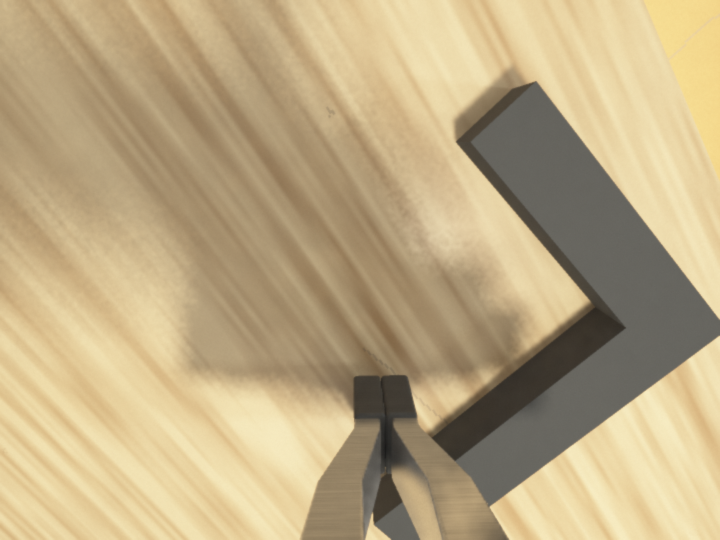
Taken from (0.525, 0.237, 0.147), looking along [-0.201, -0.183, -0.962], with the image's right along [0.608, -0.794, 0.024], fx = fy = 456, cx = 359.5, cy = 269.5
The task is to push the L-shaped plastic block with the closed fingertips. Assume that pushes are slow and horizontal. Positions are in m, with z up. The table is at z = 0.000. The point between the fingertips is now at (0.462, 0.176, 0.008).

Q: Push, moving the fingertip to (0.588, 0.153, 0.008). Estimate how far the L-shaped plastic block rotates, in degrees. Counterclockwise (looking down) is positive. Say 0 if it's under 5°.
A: -24

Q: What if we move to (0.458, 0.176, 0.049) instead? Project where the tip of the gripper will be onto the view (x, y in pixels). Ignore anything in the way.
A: (380, 501)

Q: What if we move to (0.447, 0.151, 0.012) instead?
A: (412, 477)
